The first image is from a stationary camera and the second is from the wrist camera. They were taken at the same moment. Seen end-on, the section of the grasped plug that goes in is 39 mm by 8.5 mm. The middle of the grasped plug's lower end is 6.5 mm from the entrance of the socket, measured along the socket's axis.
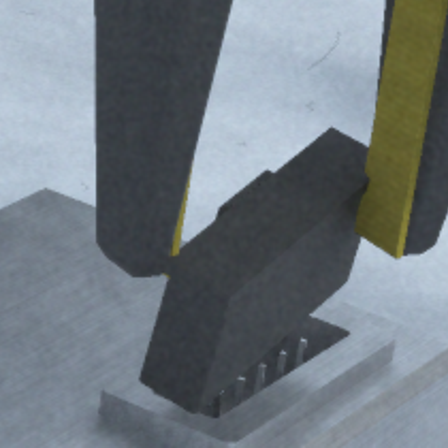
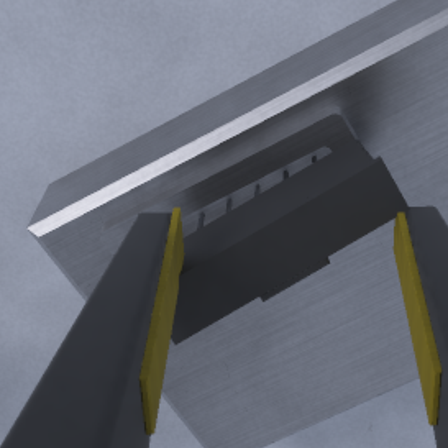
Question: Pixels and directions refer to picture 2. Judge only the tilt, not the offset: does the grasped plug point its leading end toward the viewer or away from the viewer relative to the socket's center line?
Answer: away

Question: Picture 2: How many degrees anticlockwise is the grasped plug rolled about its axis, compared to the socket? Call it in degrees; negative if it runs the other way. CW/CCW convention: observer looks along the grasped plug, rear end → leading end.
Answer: -1

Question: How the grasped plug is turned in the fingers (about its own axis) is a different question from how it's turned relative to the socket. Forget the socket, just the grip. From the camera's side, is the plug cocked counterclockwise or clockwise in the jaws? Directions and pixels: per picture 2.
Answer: counterclockwise

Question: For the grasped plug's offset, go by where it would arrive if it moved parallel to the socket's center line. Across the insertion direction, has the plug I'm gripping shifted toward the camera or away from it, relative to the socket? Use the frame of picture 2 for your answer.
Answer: It has shifted toward the camera.

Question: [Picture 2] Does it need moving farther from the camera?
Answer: Yes.

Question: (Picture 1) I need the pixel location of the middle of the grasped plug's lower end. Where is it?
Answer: (245, 330)

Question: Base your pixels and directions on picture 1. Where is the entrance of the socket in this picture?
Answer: (254, 361)

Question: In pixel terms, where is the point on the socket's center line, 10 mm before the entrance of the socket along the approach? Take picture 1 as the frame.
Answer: (268, 290)

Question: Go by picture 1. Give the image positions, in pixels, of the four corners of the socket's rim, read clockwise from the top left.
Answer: (148, 392), (290, 307), (353, 332), (215, 419)

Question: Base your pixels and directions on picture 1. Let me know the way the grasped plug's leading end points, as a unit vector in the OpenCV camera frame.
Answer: [-0.12, 0.85, 0.52]

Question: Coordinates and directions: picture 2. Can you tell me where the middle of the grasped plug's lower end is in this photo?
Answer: (269, 216)

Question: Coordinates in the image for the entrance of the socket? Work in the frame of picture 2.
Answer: (241, 214)

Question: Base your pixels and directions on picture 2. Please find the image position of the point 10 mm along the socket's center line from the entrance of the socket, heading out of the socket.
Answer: (238, 244)

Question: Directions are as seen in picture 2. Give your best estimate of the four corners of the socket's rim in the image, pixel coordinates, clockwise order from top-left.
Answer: (133, 242), (327, 144), (352, 185), (161, 280)

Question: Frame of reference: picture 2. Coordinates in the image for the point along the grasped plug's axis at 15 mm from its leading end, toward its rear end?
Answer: (275, 242)

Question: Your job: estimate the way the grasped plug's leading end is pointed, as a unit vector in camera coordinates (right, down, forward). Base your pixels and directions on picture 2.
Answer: [-0.12, -0.18, 0.98]

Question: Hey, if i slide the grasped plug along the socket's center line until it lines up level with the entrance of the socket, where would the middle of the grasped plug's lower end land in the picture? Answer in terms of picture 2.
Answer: (270, 197)

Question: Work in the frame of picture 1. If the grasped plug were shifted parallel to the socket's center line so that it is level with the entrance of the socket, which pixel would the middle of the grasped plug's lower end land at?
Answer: (236, 376)
